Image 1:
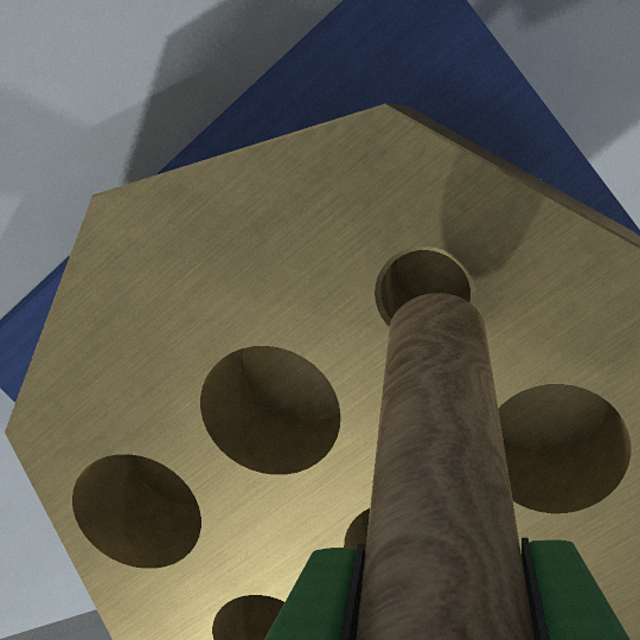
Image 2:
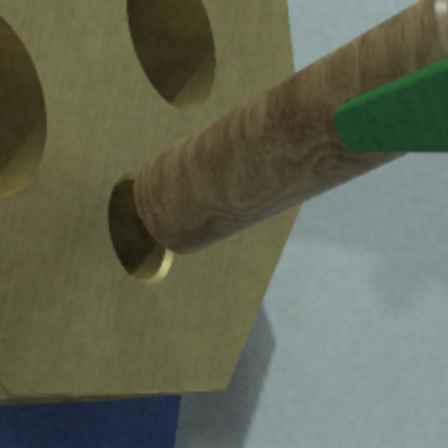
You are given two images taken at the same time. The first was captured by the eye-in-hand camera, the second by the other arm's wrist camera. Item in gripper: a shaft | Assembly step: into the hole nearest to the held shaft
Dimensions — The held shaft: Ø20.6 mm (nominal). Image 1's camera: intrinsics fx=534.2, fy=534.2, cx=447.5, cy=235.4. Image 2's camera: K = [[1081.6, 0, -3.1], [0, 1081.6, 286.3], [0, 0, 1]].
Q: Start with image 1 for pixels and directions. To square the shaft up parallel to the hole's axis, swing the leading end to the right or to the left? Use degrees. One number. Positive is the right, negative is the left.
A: 9
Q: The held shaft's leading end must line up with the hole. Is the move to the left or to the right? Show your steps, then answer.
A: Leading end at (437, 330), hole at (424, 295)
Gap along the axis ≈ 10.3 mm
Pushed straight in, it lands at (441, 312)
Its miss has a component of 20.2 px to the right
Scale that way ≈ 4.3 px/mm
Offset = 20.2 / 4.3 = 4.7 mm
So: Left
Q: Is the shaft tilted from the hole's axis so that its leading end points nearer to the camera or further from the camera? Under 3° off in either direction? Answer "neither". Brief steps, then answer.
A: If it were straight, the shaft would be seen about 24° from end-on
It's seen about 37° from end-on
Its rear end leans 37 - 24 = 13° further from the camera, so its leading end points nearer to the camera
So: Nearer
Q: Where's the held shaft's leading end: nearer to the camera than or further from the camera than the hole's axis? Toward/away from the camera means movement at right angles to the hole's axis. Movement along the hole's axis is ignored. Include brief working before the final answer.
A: Image 1: leading end at (437, 330), hole at (424, 295)
Image 2: leading end at (169, 207), hole at (142, 228)
Let g be the gap along the axis, d the offset away from image 1's camera, and s the offset to the right in image 1
s ≈ 4.7 mm
In image 1 it looks 6.3 mm out along the axis: 0.35 g + 0.93 d - 0.05 s = 6.3
In image 2 it looks 6.0 mm out along the axis: 0.84 g - 0.02 d - 0.55 s = 6.0
Solving: g = 10.3 mm, d = 3.2 mm
So: Further
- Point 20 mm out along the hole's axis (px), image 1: (413, 329)
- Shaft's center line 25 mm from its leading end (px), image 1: (439, 419)
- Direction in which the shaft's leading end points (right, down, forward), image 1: [-0.03, -0.45, 0.89]
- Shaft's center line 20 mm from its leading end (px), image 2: (244, 167)
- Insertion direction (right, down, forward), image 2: [-0.74, 0.14, 0.66]
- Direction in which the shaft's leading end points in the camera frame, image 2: [-0.57, 0.30, 0.77]
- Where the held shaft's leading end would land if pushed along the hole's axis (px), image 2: (126, 216)
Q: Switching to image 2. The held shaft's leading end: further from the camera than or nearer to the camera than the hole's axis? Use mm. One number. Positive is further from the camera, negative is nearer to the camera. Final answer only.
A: -4.8
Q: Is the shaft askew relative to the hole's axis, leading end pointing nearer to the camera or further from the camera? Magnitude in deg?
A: Further, 10°
